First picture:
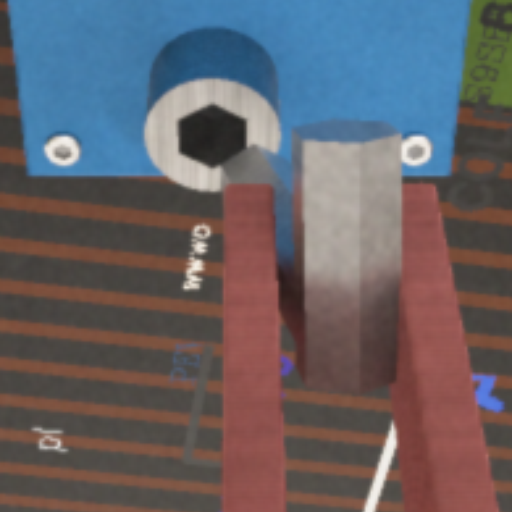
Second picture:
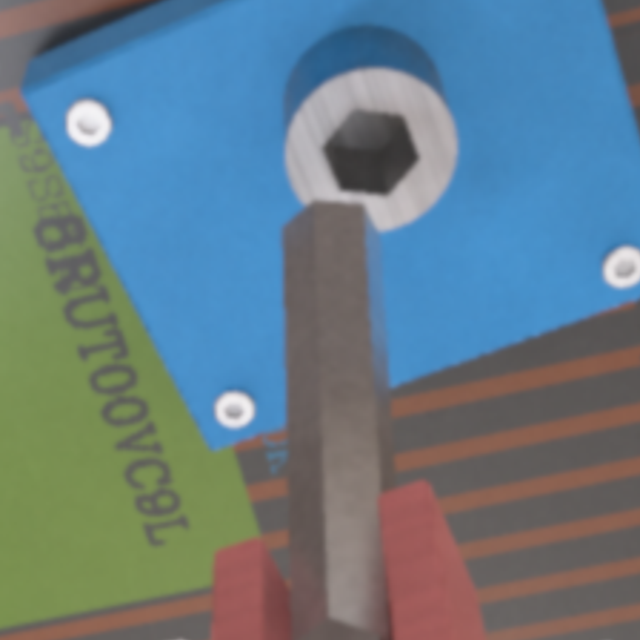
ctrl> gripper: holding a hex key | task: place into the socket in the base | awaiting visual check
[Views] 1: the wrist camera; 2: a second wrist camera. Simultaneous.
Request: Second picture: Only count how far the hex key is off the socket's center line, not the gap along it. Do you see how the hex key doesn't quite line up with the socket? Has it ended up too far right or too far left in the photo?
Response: It's ended up too far left.

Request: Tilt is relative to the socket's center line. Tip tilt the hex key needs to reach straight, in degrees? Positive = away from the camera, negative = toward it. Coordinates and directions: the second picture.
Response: +23°

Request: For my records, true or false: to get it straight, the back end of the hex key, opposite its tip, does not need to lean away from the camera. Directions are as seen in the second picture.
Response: True

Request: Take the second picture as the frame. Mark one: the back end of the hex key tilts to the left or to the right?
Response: left

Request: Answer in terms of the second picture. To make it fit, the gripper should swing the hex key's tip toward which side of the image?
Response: Left

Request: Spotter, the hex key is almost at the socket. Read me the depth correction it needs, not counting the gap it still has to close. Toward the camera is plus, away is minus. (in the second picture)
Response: +2 mm

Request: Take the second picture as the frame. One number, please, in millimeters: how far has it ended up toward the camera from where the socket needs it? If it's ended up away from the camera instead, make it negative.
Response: -2 mm
